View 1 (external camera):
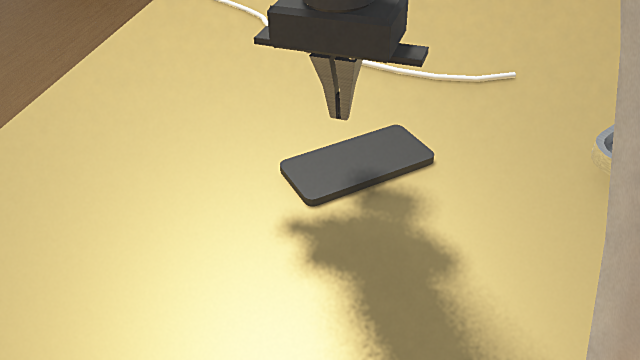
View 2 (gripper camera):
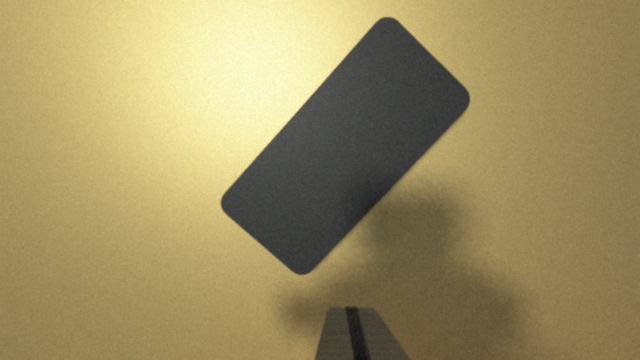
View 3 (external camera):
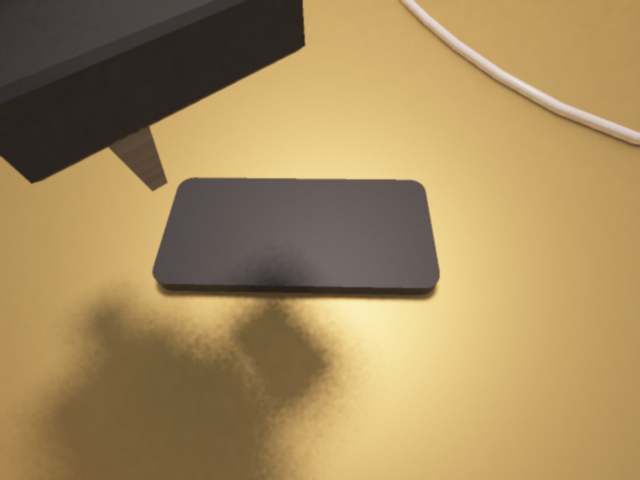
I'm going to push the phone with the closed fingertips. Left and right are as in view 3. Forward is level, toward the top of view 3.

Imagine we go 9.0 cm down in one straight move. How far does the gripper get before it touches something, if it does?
About 7.7 cm
